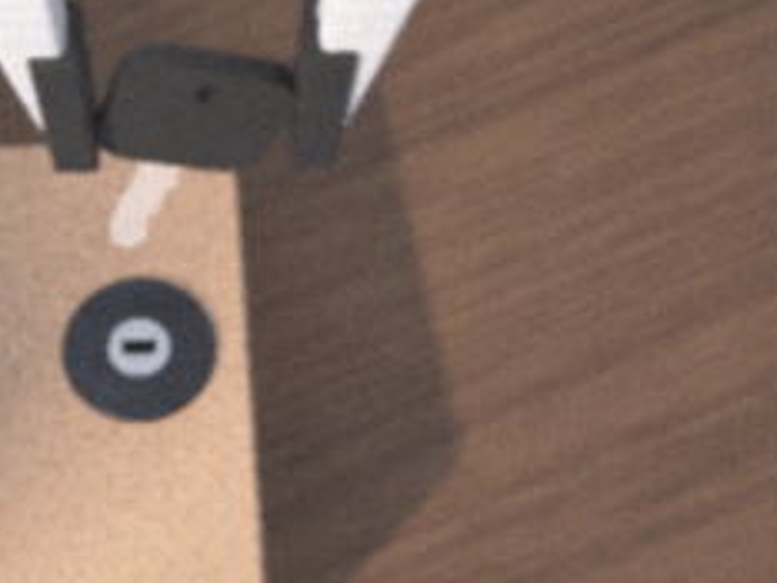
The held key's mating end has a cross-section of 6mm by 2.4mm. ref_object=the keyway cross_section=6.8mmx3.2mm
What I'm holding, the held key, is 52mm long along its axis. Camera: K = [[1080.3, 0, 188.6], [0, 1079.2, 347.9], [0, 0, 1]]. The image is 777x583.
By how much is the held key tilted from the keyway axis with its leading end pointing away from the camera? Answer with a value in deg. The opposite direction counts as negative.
4

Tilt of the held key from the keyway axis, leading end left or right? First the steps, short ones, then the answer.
Leading end at (123, 240)
50 mm back along its center line: (217, 70)
If it were straight, that would be at (94, 52)
The difference has a component of 119.4 px right
At about 8.23 px/mm, that's 119.4 / 8.23 = 14.5 mm
Its rear end leans asin(14.5 / 50) = 17° that way, so its leading end points left
=> left

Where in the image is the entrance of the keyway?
(139, 347)

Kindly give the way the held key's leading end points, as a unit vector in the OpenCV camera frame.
[-0.28, 0.33, 0.90]

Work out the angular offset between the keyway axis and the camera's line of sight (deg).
21°

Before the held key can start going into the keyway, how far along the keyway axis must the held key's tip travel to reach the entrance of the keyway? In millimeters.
42.0 mm

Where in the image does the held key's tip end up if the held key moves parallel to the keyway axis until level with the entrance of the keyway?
(138, 335)

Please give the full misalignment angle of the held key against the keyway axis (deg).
17°
